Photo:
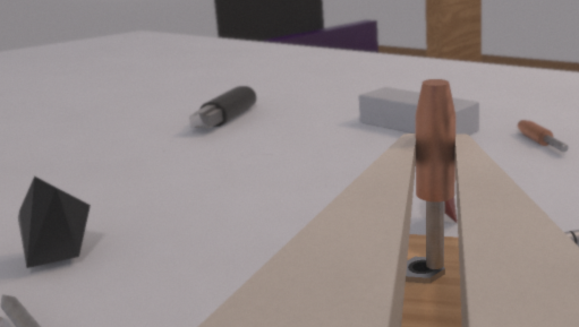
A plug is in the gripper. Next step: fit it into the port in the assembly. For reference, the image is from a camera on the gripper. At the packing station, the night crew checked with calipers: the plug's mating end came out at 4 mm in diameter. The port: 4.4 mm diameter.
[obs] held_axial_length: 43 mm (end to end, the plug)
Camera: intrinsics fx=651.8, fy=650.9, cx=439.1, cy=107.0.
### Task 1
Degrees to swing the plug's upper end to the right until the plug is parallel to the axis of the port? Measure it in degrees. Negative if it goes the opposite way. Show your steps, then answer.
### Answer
Tip at (435, 267)
30 mm back along its center line: (435, 141)
If it were straight, that would be at (432, 140)
The difference has a component of 3.2 px to the right
At about 4.7 px/mm, that's 3.2 / 4.7 = 0.7 mm
Its upper end leans asin(0.7 / 30) = 1° that way, so its tip points to the left
Answer: -1

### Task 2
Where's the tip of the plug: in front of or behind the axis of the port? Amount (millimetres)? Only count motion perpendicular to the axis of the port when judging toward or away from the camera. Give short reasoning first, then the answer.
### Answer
Tip at (435, 267), port at (422, 266)
Gap along the axis ≈ 0.2 mm
Pushed straight in, it lands at (435, 267)
Its miss has a component of 1.4 px toward the viewer
Scale that way ≈ 2.2 px/mm
Offset = 1.4 / 2.2 = 0.6 mm
Answer: in front, 0.6 mm

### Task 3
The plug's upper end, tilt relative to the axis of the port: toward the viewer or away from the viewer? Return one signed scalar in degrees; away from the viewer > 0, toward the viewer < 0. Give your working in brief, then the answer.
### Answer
Tip at (435, 267)
30 mm back along its center line: (435, 141)
If it were straight, that would be at (432, 140)
The difference has a component of 1.2 px toward the viewer
At about 1.46 px/mm, that's 1.2 / 1.46 = 0.8 mm
Its upper end leans asin(0.8 / 30) = 2° that way, so its tip points away from the viewer
Answer: -2

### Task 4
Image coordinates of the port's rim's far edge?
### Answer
(422, 262)

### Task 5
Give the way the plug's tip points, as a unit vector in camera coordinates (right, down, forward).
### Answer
[0.00, 0.96, 0.29]

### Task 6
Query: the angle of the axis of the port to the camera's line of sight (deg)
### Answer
61°
